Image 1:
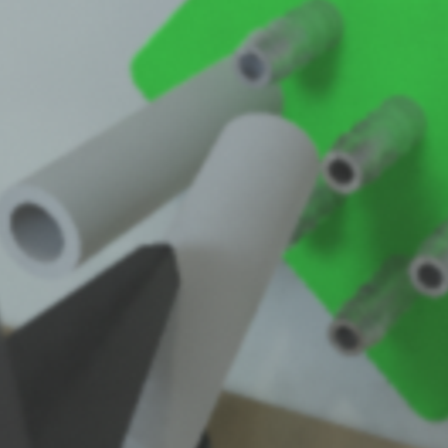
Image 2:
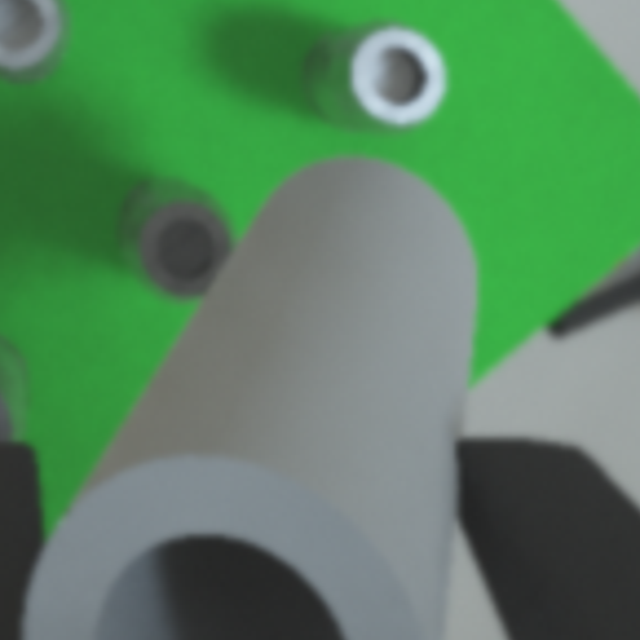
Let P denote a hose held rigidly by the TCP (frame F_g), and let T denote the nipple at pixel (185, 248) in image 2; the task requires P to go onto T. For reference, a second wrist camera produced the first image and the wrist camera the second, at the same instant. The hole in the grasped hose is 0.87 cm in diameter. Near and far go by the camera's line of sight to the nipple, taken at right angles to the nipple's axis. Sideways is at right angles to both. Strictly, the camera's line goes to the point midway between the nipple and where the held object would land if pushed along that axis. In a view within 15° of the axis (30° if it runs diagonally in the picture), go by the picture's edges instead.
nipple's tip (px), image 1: (341, 171)
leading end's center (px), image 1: (270, 155)
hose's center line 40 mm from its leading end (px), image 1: (157, 376)
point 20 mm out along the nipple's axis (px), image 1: (270, 231)
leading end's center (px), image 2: (360, 270)
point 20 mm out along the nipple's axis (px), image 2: (209, 274)
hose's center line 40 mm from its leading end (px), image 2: (275, 518)
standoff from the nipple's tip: 17.0 mm
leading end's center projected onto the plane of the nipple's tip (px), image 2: (321, 249)
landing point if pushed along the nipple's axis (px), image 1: (330, 109)
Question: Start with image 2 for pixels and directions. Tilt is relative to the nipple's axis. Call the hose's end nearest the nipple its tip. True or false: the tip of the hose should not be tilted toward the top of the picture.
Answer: True
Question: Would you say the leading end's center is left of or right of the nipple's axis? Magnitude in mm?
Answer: right, 9.4 mm
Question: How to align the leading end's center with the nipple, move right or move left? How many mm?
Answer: left, 9.4 mm
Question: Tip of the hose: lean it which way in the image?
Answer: Left
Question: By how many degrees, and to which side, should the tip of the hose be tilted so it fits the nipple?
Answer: 14° to the left
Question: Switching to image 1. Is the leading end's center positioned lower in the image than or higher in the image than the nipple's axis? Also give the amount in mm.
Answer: higher, 7.7 mm
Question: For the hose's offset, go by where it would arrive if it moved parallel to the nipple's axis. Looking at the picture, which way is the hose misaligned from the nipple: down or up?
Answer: Up
